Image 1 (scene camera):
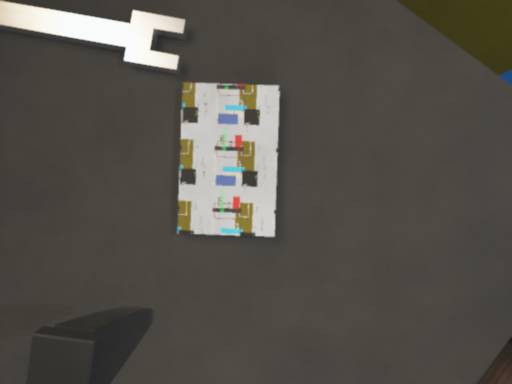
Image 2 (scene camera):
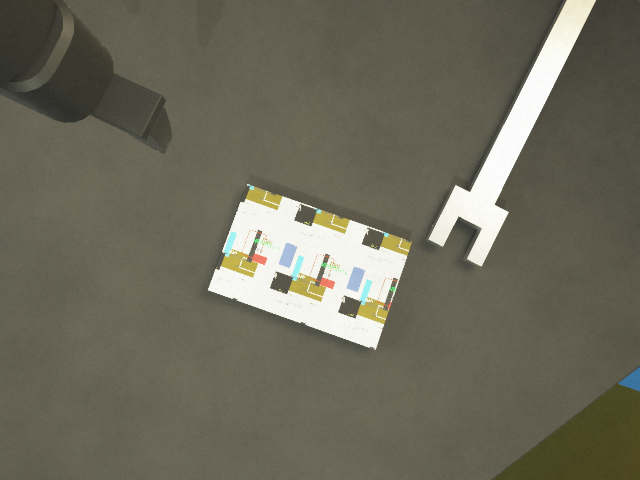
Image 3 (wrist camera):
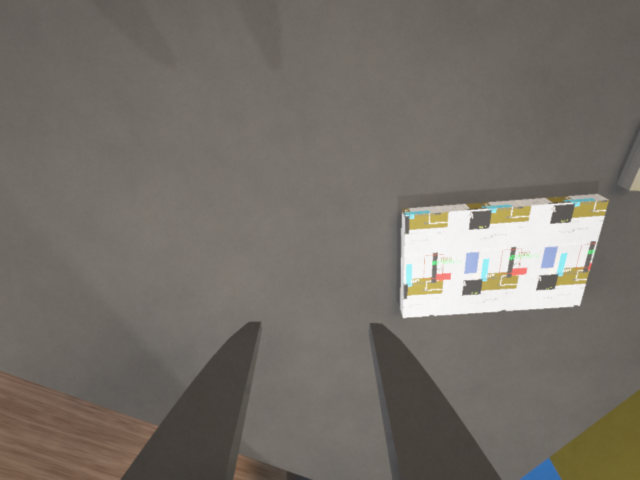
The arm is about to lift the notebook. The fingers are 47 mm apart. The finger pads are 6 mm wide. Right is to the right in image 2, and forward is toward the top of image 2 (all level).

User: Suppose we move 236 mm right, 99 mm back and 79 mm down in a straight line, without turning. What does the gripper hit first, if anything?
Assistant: Nothing
